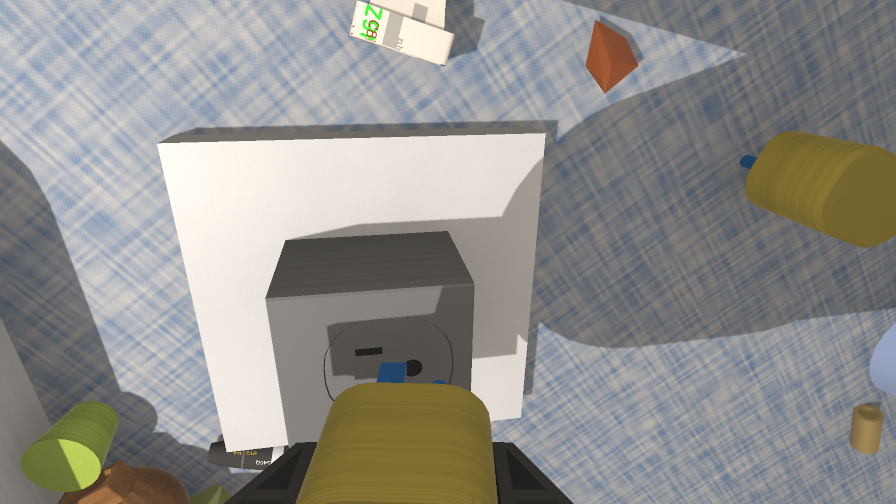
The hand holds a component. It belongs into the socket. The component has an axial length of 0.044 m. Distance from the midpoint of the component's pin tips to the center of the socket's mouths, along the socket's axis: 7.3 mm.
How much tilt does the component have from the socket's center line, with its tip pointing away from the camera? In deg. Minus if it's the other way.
3
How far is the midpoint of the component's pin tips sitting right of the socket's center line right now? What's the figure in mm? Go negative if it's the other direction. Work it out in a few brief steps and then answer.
Tip at (415, 386), socket at (390, 370)
Gap along the axis ≈ 7.3 mm
Pushed straight in, it lands at (412, 368)
Its miss has a component of 22.5 px right
Scale that way ≈ 3.84 px/mm
Offset = 22.5 / 3.84 = 5.9 mm
Answer: 5.9
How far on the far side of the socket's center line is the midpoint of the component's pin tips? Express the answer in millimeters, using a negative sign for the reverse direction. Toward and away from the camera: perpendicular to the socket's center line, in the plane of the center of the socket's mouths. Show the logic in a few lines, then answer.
Tip at (415, 386), socket at (390, 370)
Gap along the axis ≈ 7.3 mm
Pushed straight in, it lands at (412, 368)
Its miss has a component of 2.0 px away from the camera
Scale that way ≈ 3.13 px/mm
Offset = 2.0 / 3.13 = 0.6 mm
Answer: 0.6
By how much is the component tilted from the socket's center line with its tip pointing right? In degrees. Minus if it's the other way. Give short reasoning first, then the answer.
Tip at (415, 386)
30 mm back along its center line: (403, 483)
If it were straight, that would be at (434, 485)
The difference has a component of 30.3 px left
At about 5.24 px/mm, that's 30.3 / 5.24 = 5.8 mm
Its tail end leans asin(5.8 / 30) = 11° that way, so its tip points right
Answer: 11
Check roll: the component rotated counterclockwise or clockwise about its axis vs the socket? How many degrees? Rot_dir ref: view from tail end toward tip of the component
0°
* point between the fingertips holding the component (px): (405, 457)
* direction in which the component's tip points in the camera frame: [0.03, -0.37, 0.93]
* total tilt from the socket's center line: 11°
